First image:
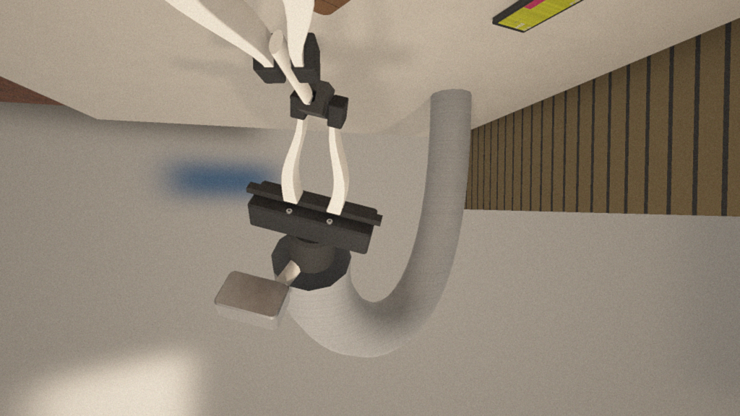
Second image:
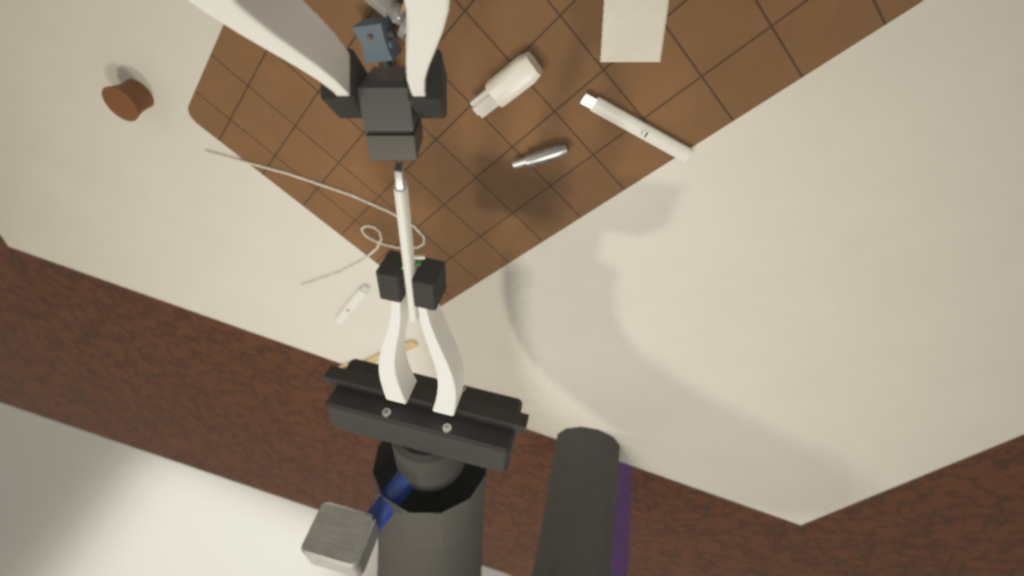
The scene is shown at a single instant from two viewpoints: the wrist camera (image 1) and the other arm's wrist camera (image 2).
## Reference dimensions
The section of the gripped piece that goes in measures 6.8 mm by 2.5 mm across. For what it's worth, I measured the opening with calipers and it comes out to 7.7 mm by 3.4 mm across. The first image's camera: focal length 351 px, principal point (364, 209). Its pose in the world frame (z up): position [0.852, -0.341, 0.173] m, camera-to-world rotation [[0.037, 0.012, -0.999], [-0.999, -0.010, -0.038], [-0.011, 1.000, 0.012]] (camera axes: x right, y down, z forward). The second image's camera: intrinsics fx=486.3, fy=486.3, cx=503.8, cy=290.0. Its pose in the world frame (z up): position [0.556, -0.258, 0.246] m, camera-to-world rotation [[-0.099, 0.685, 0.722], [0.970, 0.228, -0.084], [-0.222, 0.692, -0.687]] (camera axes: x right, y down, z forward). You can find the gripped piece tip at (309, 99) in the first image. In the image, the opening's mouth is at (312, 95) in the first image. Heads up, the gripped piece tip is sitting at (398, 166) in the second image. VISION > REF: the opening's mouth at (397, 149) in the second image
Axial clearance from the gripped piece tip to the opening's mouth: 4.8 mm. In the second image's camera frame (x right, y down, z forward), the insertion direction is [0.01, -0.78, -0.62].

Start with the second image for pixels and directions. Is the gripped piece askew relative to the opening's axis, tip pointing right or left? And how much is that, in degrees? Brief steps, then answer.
Tip at (398, 166)
50 mm back along its center line: (410, 275)
If it were straight, that would be at (414, 284)
The difference has a component of 3.0 px left
At about 2.51 px/mm, that's 3.0 / 2.51 = 1.2 mm
Its back end leans asin(1.2 / 50) = 1° that way, so its tip points right
Answer: 1° right
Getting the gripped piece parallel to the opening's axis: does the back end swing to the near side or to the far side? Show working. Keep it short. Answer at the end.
Tip at (398, 166)
50 mm back along its center line: (410, 275)
If it were straight, that would be at (414, 284)
The difference has a component of 9.1 px to the far side
At about 1.47 px/mm, that's 9.1 / 1.47 = 6.2 mm
Its back end leans asin(6.2 / 50) = 7° that way, so its tip points to the near side
Answer: near side
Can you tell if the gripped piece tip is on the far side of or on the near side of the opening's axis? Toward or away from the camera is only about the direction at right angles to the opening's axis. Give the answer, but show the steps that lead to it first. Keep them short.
The second image: tip at (398, 166), opening at (397, 149)
The first image: tip at (309, 99), opening at (312, 95)
Let g be the gap along the axis, d the offset away from the second image's camera, and s the offset to the right in the second image
s ≈ -0.6 mm
In the second image it looks 5.6 mm out along the axis: 0.93 g - 0.37 d = 5.6
In the first image it looks 3.0 mm across the axis (down is positive): -0.97 d + 0.24 s = 3.0
Solving: g = 4.7 mm, d = -3.2 mm
Answer: near side
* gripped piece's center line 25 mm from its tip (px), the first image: (301, 85)
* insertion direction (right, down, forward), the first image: [0.09, -0.13, 0.99]
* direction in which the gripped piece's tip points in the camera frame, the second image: [0.06, -0.71, -0.71]
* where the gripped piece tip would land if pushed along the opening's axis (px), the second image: (396, 153)
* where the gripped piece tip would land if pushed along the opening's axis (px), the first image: (311, 101)
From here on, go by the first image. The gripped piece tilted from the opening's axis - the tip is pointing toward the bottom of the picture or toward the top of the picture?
down
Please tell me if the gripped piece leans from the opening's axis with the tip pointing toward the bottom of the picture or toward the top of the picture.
down
